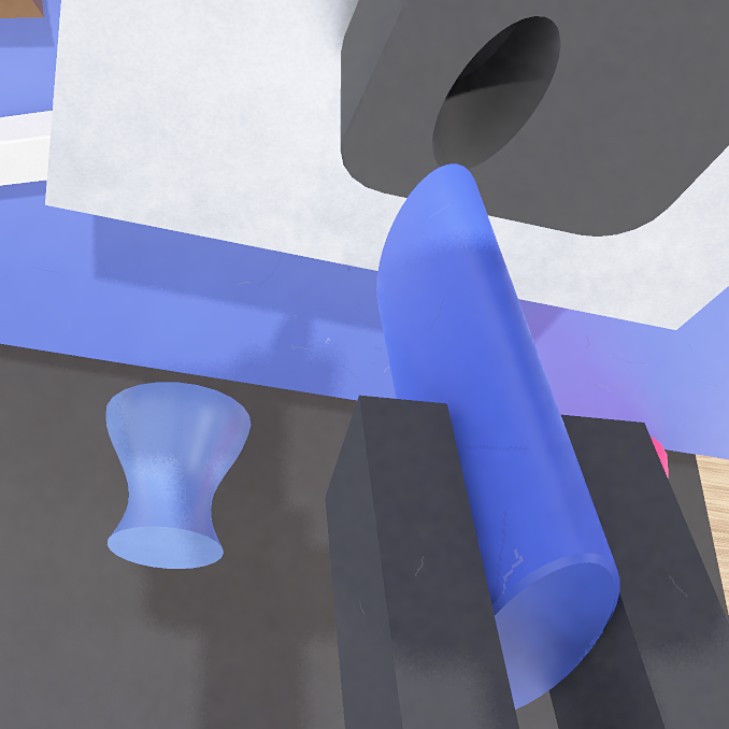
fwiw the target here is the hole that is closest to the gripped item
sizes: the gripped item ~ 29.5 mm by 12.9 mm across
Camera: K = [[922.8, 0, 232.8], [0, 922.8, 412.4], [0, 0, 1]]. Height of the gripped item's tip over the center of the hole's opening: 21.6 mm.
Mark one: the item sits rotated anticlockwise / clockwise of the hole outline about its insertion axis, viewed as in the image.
anticlockwise

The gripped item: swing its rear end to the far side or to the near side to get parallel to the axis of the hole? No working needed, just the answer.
far side

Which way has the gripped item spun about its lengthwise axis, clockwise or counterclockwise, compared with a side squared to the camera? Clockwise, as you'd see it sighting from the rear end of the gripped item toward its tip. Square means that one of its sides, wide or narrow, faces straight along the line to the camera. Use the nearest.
clockwise

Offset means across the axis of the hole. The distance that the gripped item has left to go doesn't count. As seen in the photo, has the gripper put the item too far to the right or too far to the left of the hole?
It has put it too far to the left.

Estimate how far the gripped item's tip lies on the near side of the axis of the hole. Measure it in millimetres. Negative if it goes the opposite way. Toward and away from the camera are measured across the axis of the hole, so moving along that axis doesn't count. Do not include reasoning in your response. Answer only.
-6.4

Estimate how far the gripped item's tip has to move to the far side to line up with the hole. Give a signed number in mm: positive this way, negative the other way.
-6.4

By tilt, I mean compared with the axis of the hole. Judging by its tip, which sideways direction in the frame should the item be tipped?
Right

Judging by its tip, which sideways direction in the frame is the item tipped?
Left

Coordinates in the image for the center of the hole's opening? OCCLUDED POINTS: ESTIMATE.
[492, 101]

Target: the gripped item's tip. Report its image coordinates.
[425, 250]

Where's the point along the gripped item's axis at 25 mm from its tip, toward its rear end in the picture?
[455, 365]

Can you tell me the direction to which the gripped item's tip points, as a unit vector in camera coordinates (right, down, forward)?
[-0.01, -0.71, 0.70]

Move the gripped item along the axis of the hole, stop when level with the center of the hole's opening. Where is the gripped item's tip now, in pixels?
[419, 144]

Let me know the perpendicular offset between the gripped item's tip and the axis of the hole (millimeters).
13.0
